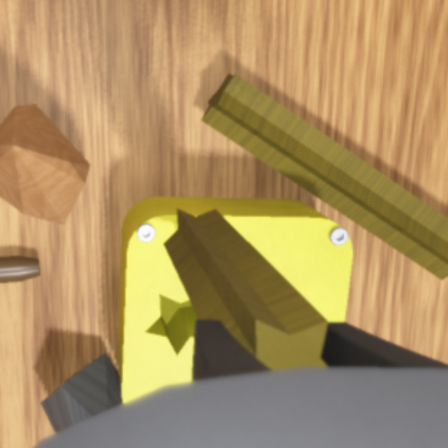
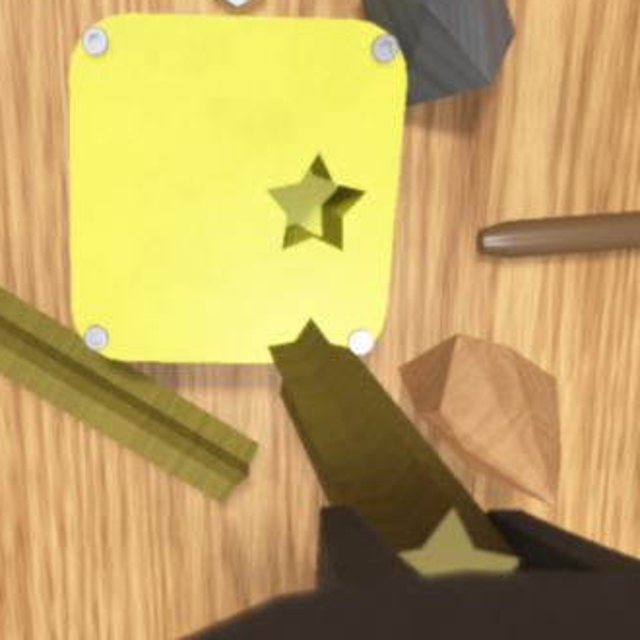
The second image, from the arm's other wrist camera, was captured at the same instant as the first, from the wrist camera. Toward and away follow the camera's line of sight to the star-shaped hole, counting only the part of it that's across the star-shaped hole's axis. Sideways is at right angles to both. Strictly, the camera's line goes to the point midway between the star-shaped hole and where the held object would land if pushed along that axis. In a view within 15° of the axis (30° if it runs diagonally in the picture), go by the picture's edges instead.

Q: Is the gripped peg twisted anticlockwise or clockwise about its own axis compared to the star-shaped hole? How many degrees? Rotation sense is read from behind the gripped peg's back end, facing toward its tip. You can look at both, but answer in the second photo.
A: 0 degrees
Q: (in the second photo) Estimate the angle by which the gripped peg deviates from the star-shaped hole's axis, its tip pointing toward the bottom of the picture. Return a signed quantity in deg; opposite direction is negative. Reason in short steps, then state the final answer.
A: Tip at (307, 360)
50 mm back along its center line: (353, 435)
If it were straight, that would be at (351, 428)
The difference has a component of 6.5 px toward the bottom of the picture
At about 5.56 px/mm, that's 6.5 / 5.56 = 1.2 mm
Its back end leans asin(1.2 / 50) = 1° that way, so its tip points toward the top of the picture
=> -1
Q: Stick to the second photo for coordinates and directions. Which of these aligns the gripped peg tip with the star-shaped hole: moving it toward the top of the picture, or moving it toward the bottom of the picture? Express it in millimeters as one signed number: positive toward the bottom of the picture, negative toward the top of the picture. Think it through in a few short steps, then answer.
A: Tip at (307, 360), star-shaped hole at (315, 207)
Gap along the axis ≈ 11.0 mm
Pushed straight in, it lands at (300, 348)
Its miss has a component of 141.3 px toward the bottom of the picture
Scale that way ≈ 4.46 px/mm
Offset = 141.3 / 4.46 = 31.7 mm
=> -31.7
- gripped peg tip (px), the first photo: (194, 234)
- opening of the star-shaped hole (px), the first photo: (179, 322)
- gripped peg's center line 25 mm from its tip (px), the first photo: (208, 254)
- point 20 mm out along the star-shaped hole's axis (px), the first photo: (188, 345)
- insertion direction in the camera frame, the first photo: [-0.01, -0.28, 0.96]
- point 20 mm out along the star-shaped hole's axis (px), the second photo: (331, 216)
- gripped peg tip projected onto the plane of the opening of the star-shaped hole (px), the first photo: (189, 226)
